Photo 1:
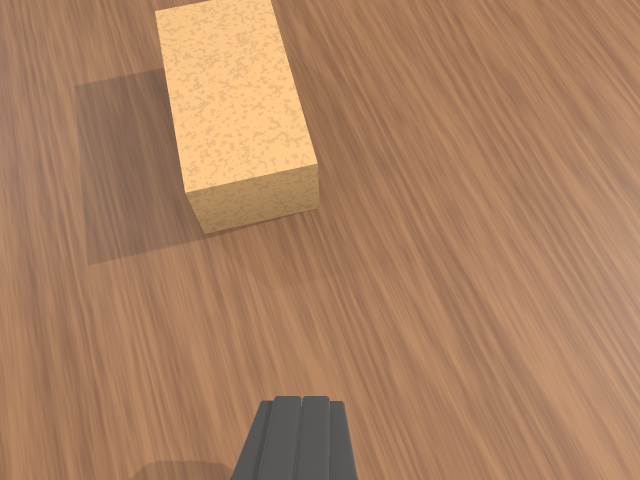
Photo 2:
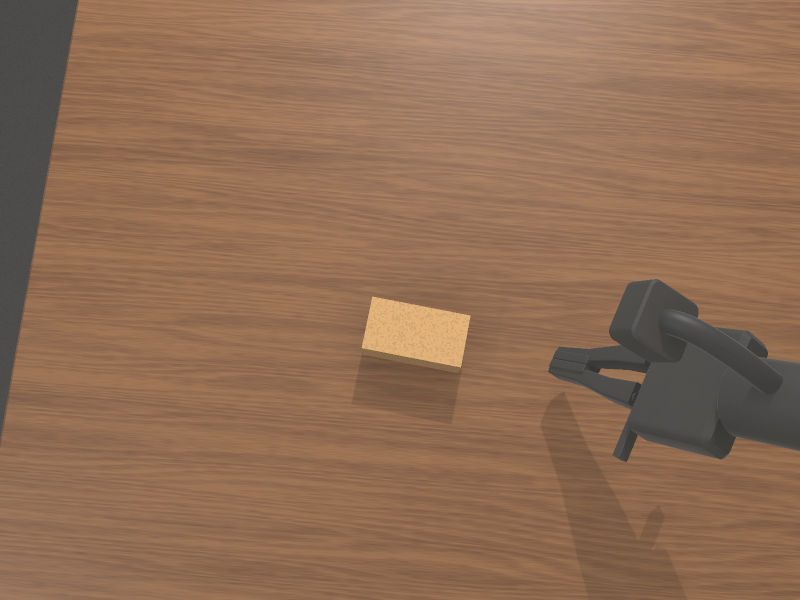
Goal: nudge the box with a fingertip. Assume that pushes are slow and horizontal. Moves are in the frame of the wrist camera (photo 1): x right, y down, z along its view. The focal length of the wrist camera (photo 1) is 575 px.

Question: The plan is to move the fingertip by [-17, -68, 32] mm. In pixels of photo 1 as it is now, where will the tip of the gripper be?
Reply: [248, 162]

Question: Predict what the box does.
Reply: It slides along with almost no turn.
